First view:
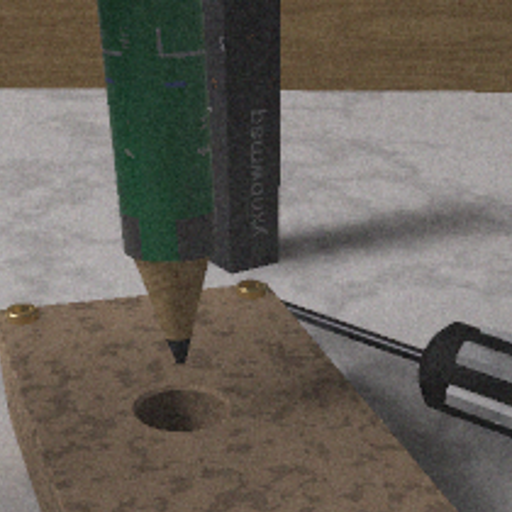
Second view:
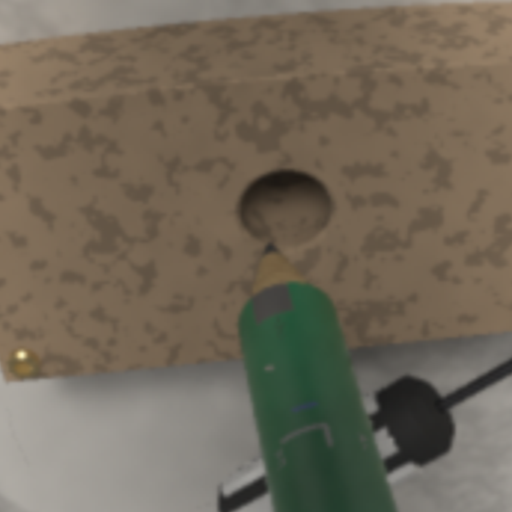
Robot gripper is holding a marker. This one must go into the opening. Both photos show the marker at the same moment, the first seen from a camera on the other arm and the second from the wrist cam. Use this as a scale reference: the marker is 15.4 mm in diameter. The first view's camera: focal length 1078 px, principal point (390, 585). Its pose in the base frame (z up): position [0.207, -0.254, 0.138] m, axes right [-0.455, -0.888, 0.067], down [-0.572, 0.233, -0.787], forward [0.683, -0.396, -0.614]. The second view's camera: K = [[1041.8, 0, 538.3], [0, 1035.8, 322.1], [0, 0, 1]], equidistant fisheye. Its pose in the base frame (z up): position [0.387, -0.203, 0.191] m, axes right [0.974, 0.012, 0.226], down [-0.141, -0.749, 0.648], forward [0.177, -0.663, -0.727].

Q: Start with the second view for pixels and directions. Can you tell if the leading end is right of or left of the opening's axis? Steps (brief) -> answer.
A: Leading end at (269, 246), opening at (285, 212)
Gap along the axis ≈ 10.4 mm
Pushed straight in, it lands at (268, 211)
Its miss has a component of 17.2 px left
Scale that way ≈ 5.7 px/mm
Offset = 17.2 / 5.7 = 3.0 mm
Answer: left
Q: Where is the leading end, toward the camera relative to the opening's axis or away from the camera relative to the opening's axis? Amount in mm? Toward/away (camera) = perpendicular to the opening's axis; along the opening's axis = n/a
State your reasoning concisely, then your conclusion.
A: The second view: leading end at (269, 246), opening at (285, 212)
The first view: leading end at (180, 363), opening at (182, 407)
Let g be the gap along the axis, d the offset away from the second view's camera, and s the offset to the right in the second view
s ≈ -3.0 mm
In the second view it looks 5.5 mm out along the axis: 0.57 g + 0.82 d + 0.01 s = 5.5
In the first view it looks 7.7 mm out along the axis: 0.88 g + 0.09 d + 0.47 s = 7.7
Solving: g = 10.4 mm, d = -0.5 mm
Answer: toward, 0.5 mm
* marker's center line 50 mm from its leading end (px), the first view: (153, 48)
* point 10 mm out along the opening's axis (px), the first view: (179, 357)
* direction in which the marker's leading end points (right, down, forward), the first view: [-0.02, 0.84, 0.54]
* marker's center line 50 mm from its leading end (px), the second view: (323, 466)
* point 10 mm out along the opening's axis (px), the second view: (287, 245)
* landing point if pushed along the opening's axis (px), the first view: (183, 415)
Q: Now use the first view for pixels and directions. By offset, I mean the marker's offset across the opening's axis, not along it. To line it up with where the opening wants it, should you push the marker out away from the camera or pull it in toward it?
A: Push out
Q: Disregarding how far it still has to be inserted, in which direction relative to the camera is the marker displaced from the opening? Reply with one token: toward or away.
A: toward
